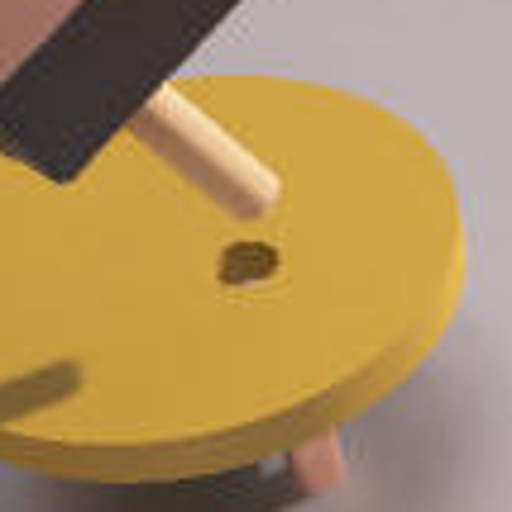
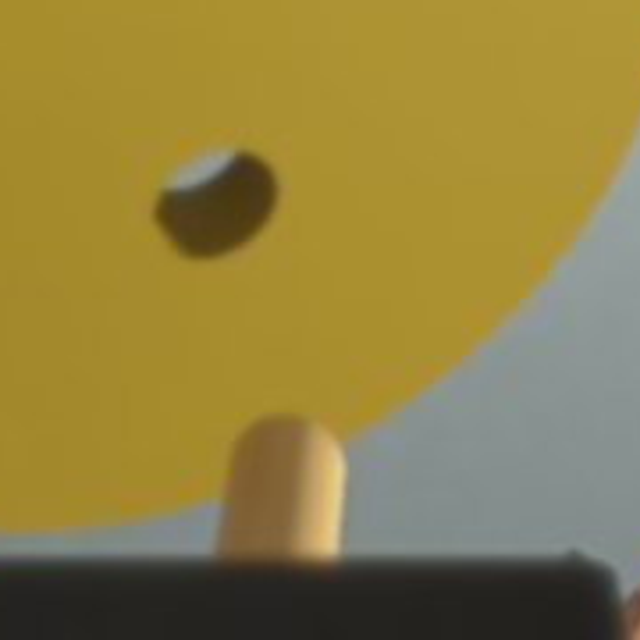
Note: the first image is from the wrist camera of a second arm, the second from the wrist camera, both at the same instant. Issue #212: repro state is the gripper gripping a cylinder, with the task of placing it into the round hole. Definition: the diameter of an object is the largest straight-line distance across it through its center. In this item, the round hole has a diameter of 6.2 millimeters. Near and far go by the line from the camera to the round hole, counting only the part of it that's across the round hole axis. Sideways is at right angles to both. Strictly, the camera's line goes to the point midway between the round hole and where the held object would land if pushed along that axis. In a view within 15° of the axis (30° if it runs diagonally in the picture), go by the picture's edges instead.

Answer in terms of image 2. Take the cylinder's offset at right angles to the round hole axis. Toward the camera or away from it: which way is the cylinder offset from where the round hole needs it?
Away
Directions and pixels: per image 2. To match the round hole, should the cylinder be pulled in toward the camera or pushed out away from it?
Pulled in
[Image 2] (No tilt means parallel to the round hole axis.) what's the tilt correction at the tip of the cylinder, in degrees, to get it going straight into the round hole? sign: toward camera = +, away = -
+22°
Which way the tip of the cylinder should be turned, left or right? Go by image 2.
It should be turned to the left.
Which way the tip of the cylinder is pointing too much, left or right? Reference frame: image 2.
It points too much to the right.
